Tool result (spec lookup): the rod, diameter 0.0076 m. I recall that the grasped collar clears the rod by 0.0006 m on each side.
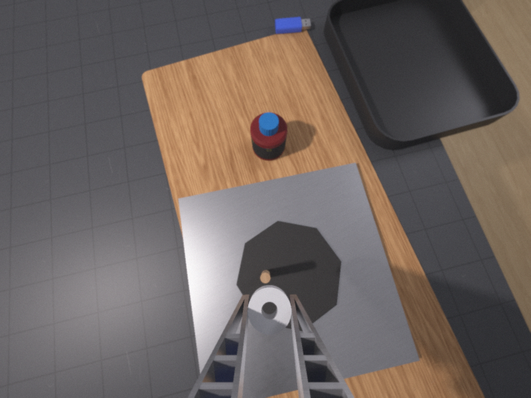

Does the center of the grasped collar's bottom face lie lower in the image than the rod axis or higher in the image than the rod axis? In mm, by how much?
13.1 mm lower

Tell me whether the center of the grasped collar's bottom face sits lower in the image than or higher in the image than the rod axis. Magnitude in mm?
13.1 mm lower

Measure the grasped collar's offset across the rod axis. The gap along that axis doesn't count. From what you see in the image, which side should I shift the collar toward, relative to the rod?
The left

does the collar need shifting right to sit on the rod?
no

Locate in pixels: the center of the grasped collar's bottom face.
(269, 306)

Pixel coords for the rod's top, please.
(265, 277)

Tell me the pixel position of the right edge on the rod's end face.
(270, 277)

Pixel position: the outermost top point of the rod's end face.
(265, 272)

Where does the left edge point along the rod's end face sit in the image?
(260, 277)

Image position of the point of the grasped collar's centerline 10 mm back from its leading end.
(269, 309)

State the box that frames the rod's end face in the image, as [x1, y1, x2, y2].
[260, 272, 270, 283]

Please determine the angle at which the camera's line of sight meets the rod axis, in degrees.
4

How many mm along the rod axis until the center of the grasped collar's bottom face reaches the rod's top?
Can't tell exactly when looking along the axis: about 36 to 56 mm. A look from the side would settle it.

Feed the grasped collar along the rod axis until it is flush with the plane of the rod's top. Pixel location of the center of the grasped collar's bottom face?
(269, 296)
